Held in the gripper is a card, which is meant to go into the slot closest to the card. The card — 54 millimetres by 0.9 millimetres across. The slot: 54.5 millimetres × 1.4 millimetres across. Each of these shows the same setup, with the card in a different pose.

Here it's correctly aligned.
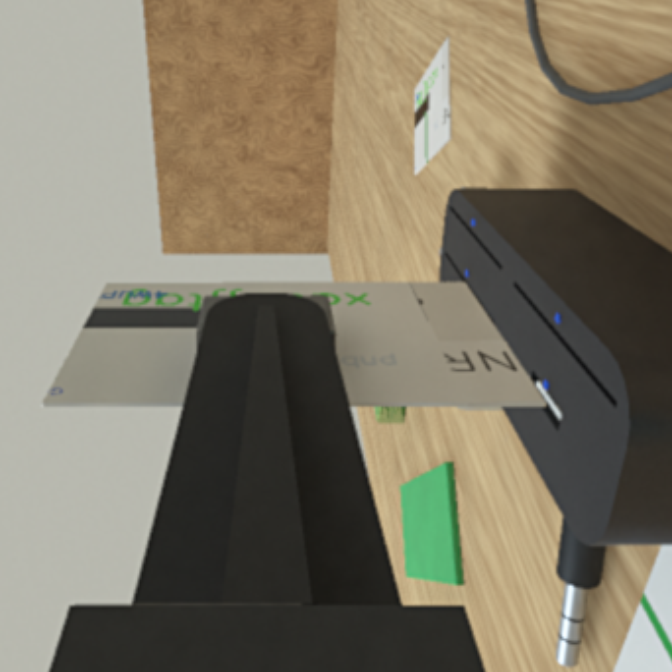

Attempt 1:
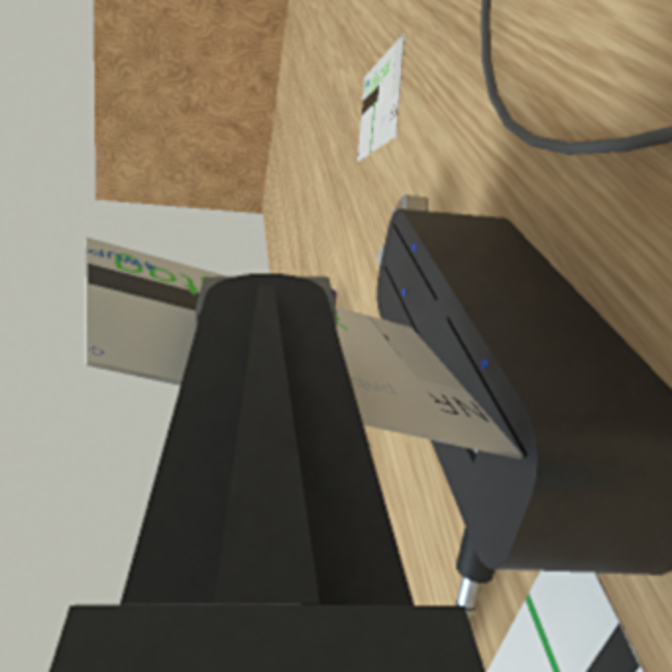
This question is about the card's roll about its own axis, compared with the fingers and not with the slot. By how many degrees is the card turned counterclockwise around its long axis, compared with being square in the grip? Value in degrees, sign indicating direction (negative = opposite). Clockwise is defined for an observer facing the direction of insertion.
-3

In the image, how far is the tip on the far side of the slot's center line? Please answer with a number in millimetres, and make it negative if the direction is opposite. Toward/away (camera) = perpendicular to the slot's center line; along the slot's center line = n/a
2

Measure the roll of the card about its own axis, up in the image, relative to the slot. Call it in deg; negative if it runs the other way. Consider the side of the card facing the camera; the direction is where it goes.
4

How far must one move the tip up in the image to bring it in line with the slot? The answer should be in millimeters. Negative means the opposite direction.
2

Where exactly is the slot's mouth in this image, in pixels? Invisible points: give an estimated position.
[481, 377]

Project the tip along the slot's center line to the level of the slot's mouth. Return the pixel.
[477, 385]

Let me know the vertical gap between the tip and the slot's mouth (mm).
5
